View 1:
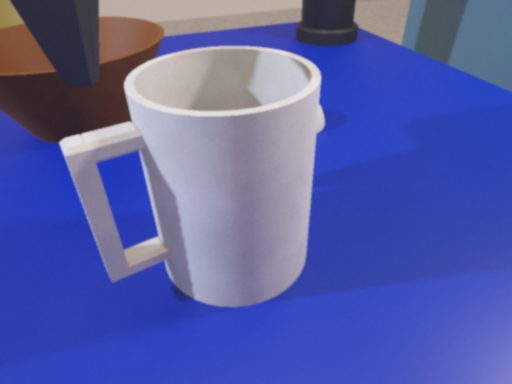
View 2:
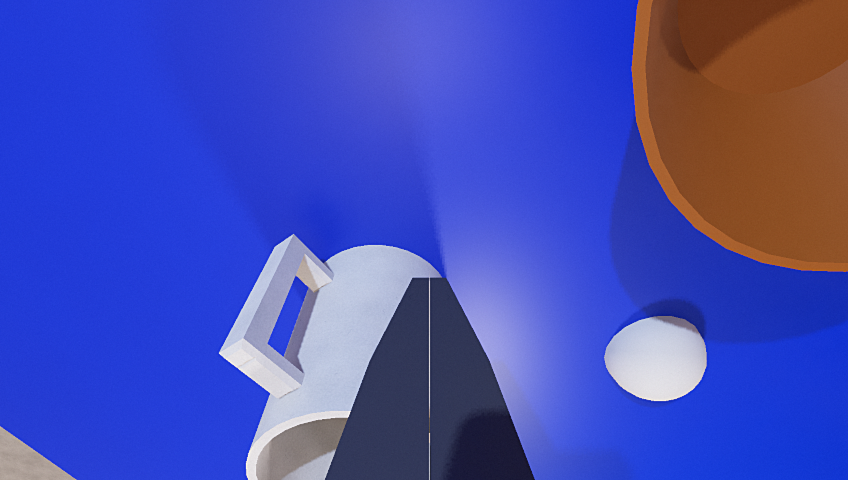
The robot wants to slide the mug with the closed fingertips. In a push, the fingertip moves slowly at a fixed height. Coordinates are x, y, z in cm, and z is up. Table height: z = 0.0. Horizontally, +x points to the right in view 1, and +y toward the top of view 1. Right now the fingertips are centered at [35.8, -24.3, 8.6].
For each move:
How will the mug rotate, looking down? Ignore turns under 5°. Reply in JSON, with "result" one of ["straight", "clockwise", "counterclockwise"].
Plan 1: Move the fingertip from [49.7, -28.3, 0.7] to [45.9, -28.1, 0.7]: {"result": "straight"}
